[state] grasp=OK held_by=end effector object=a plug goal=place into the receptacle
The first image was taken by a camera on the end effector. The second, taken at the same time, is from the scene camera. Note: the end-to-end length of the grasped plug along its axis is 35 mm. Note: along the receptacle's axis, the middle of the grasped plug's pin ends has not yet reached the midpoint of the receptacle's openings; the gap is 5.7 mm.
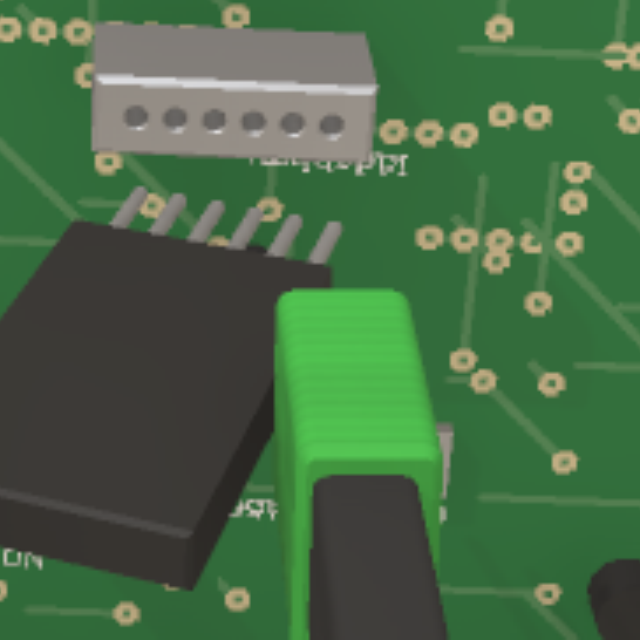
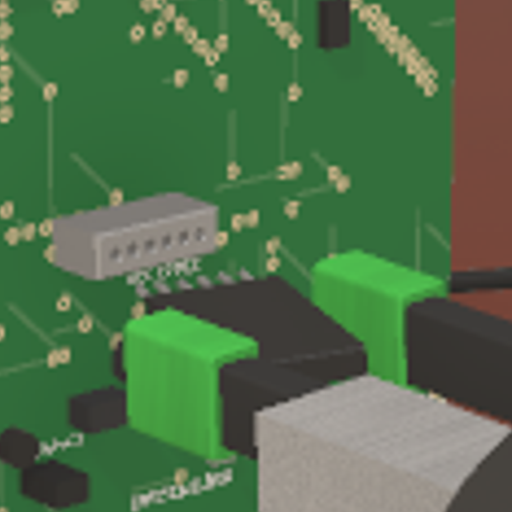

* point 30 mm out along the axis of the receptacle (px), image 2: (329, 305)
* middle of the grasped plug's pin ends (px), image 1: (236, 210)
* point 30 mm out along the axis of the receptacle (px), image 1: (264, 389)
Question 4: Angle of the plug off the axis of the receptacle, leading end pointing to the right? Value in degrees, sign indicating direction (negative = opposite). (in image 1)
20
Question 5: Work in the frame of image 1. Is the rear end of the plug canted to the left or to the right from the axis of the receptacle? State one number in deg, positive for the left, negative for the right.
20
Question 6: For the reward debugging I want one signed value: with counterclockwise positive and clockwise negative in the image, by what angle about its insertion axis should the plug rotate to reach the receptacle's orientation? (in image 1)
-3°
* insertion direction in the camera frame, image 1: [0.00, -0.32, 0.95]
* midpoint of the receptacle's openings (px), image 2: (158, 244)
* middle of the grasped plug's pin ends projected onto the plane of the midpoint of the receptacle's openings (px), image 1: (231, 165)
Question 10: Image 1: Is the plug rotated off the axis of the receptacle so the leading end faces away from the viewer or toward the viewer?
away
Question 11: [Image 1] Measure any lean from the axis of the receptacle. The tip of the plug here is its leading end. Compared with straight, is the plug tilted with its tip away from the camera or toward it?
It's tilted with its tip away from the camera.
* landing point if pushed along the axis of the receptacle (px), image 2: (159, 269)
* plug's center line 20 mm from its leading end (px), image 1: (132, 377)
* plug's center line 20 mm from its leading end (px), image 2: (251, 332)
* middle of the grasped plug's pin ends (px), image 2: (190, 281)
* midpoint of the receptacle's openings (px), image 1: (234, 122)
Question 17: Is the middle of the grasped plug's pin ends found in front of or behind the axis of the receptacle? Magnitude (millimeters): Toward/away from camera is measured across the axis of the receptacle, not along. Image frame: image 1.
3 mm behind
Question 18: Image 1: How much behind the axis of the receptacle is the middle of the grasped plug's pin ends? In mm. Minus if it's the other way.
3
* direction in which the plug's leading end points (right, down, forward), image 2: [-0.37, -0.34, 0.86]
